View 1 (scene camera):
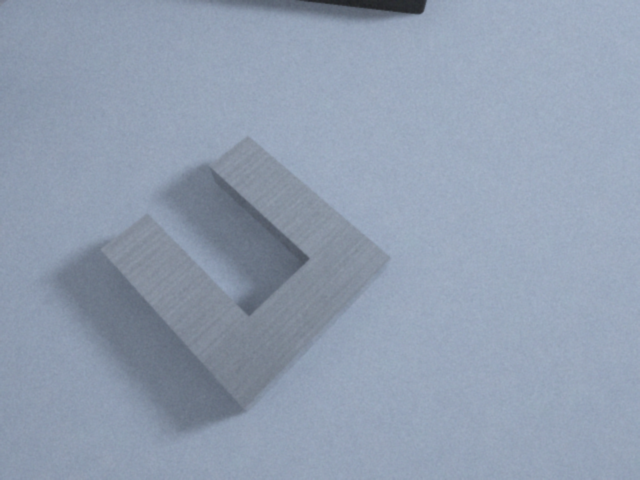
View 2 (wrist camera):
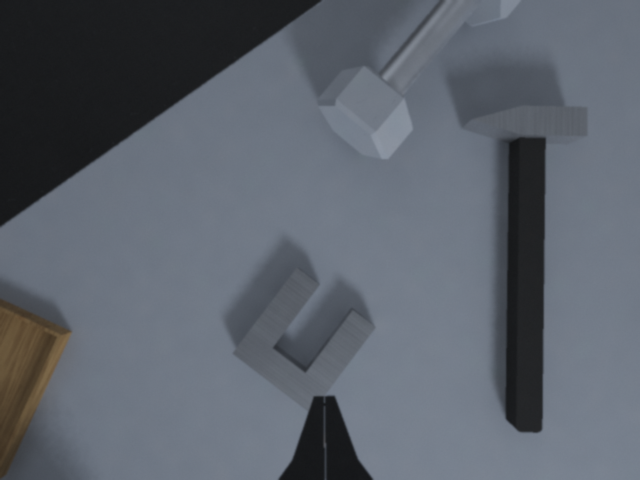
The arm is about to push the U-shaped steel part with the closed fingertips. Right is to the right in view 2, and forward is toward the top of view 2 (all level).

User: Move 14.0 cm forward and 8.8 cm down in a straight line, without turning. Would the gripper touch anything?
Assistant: No
